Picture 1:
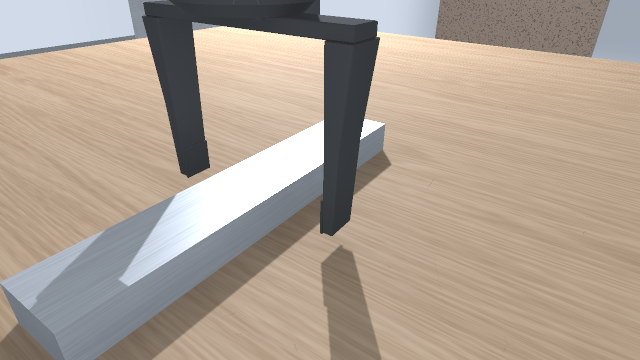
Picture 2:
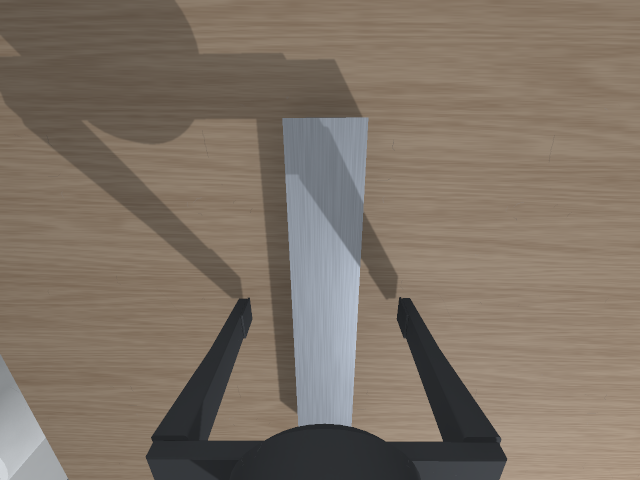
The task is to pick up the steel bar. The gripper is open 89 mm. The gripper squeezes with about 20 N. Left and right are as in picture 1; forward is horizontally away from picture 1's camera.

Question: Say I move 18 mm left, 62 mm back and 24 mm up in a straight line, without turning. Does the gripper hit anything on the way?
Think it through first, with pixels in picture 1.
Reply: Path of the gripper's tip: [257, 196] to [180, 226]
Height above the table: 8 mm to 32 mm
Nothing is in the way.
Answer: No
